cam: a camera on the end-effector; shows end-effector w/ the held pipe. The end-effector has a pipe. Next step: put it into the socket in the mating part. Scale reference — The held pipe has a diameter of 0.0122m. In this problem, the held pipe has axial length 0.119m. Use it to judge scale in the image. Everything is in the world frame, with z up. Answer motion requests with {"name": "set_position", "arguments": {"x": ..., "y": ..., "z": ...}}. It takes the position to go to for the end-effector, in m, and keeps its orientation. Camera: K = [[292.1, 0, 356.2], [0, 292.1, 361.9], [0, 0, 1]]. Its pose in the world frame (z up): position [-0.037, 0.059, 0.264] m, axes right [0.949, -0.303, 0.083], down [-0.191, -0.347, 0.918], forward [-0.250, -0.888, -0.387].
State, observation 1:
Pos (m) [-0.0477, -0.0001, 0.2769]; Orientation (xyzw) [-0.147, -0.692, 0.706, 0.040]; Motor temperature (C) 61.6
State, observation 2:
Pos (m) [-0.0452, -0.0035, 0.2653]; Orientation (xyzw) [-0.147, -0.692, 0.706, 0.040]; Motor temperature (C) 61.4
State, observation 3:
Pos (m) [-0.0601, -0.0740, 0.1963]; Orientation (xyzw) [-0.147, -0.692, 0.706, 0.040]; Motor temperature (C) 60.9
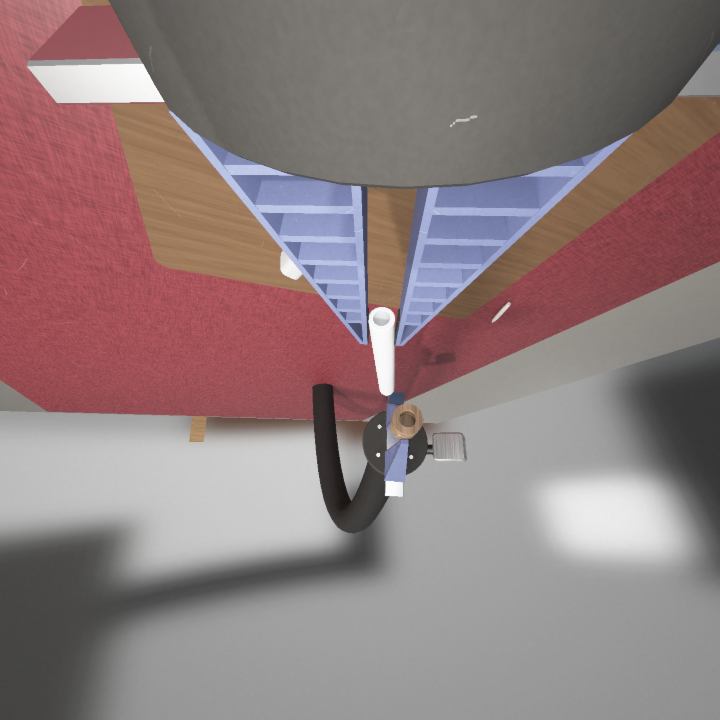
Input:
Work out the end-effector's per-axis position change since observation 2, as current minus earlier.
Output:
[-0.0149, -0.0705, -0.0690]
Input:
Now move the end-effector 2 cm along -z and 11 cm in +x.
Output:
{"name": "set_position", "arguments": {"x": 0.0499, "y": -0.0740, "z": 0.1763}}
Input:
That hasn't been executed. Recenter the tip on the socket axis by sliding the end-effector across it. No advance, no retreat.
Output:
{"name": "set_position", "arguments": {"x": -0.0470, "y": -0.0776, "z": 0.2227}}
